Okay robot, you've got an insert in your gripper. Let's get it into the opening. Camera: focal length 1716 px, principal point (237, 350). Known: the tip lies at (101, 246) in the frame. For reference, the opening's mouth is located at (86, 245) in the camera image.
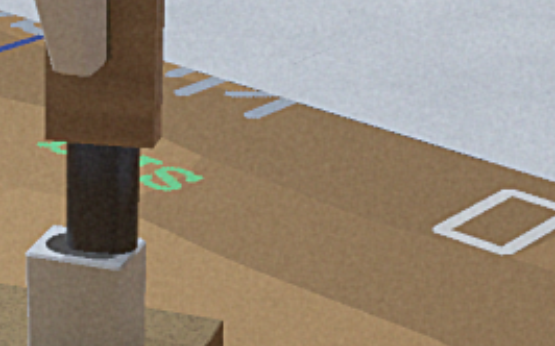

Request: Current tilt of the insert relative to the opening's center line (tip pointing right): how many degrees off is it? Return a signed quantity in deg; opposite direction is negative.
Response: -1.3

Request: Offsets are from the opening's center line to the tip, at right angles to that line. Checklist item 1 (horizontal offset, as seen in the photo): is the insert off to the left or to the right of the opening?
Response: Right

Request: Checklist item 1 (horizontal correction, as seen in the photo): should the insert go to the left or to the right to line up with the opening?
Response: Left

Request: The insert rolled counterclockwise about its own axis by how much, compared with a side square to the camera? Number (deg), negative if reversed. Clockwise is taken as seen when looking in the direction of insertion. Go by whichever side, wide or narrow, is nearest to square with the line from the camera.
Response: -11.7

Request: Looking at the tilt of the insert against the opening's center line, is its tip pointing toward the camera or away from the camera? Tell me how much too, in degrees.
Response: Toward, 7.6°

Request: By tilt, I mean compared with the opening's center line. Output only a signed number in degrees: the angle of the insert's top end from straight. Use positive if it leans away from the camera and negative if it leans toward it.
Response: 7.6

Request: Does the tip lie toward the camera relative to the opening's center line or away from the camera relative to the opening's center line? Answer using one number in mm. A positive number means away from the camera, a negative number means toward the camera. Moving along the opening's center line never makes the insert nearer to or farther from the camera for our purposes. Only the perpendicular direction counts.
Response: -2
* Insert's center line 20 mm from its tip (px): (103, 100)

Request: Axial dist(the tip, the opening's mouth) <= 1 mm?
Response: Yes
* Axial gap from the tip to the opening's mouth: 1 mm
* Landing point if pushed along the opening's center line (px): (101, 250)
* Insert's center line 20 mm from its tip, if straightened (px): (100, 106)
